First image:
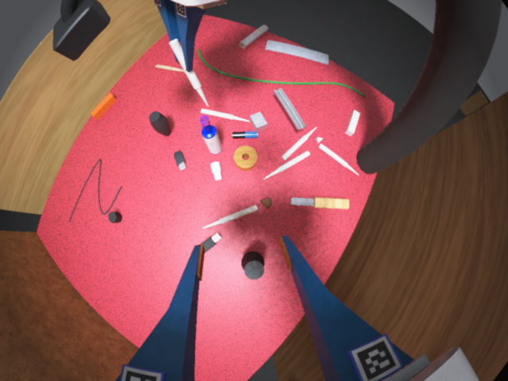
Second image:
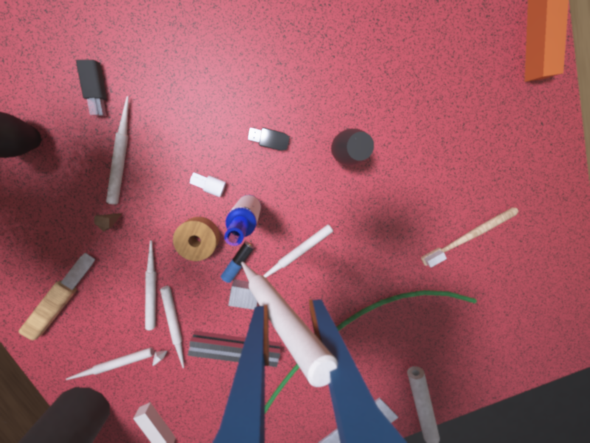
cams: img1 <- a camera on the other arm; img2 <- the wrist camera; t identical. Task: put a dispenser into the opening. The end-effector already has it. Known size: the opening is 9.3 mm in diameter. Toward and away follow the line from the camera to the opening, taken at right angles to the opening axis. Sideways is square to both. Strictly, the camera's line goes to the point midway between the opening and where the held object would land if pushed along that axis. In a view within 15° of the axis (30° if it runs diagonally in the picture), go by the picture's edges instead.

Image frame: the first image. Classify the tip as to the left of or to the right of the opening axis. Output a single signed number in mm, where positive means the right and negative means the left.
12
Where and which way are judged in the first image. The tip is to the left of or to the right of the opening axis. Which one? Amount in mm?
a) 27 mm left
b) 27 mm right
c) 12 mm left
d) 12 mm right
d
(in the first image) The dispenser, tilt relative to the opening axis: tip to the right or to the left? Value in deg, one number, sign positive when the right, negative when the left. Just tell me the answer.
8
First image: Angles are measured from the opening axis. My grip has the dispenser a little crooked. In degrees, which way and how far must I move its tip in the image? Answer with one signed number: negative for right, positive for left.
8°
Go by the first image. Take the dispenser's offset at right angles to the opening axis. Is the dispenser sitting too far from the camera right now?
Yes
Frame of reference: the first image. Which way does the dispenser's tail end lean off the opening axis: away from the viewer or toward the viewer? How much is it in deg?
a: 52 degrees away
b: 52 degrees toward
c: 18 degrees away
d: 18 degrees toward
c
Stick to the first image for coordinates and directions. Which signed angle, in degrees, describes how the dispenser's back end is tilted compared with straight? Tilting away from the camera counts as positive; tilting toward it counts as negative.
+18°
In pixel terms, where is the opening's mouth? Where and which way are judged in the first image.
[203, 118]
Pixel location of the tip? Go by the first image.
[208, 106]
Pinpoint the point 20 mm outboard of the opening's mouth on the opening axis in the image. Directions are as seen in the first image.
[201, 111]
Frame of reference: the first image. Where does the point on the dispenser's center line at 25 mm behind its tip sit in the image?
[201, 93]
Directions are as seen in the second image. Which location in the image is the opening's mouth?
[234, 237]
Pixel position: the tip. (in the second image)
[242, 263]
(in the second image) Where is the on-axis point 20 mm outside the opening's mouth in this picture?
[229, 246]
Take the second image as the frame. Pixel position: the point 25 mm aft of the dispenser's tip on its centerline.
[252, 276]
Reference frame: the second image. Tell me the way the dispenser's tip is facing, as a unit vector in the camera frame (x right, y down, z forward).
[-0.40, -0.17, 0.90]
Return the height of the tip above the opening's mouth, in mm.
13
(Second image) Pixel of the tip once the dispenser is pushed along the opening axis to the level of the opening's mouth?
[244, 256]
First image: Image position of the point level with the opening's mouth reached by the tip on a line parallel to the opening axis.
[209, 110]
